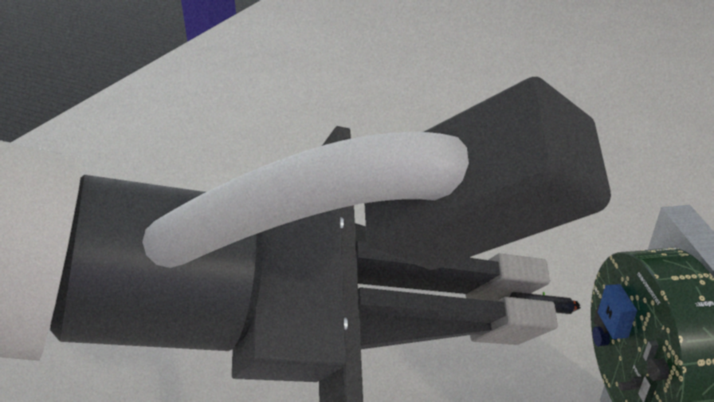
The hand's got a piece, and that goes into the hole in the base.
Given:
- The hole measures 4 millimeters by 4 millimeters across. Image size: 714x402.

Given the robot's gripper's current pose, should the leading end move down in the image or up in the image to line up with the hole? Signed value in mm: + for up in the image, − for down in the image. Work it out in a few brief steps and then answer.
Leading end at (579,306), hole at (609,312)
Gap along the axis ≈ 6.5 mm
Pushed straight in, it lands at (595,305)
Its miss has a component of 8.0 px up in the image
Scale that way ≈ 2.68 px/mm
Offset = 8.0 / 2.68 = 3.0 mm
Final answer: -3.0

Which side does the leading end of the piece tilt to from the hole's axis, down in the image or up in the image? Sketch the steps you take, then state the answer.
Leading end at (579,306)
10 mm back along its center line: (558,304)
If it were straight, that would be at (554,309)
The difference has a component of 3.9 px up in the image
At about 2.65 px/mm, that's 3.9 / 2.65 = 1.5 mm
Its rear end leans asin(1.5 / 10) = 9° that way, so its leading end points down in the image
Final answer: Down

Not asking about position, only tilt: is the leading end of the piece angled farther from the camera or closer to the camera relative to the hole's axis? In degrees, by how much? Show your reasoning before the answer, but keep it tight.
Leading end at (579,306)
10 mm back along its center line: (558,304)
If it were straight, that would be at (554,309)
The difference has a component of 3.0 px closer to the camera
At about 0.96 px/mm, that's 3.0 / 0.96 = 3.1 mm
Its rear end leans asin(3.1 / 10) = 18° that way, so its leading end points farther from the camera
Final answer: Farther, 18 degrees

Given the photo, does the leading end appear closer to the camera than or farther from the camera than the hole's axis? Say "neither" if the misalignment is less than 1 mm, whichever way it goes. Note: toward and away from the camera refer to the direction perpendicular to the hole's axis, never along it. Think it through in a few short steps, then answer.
Leading end at (579,306), hole at (609,312)
Gap along the axis ≈ 6.5 mm
Pushed straight in, it lands at (595,305)
Its miss has a component of 12.7 px farther from the camera
Scale that way ≈ 1.14 px/mm
Offset = 12.7 / 1.14 = 11.1 mm
Final answer: Farther
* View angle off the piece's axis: 49 degrees
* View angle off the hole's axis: 65 degrees
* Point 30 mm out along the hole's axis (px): (531,319)
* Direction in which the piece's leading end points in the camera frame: [0.92, 0.14, 0.37]
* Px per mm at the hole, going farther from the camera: 1.2
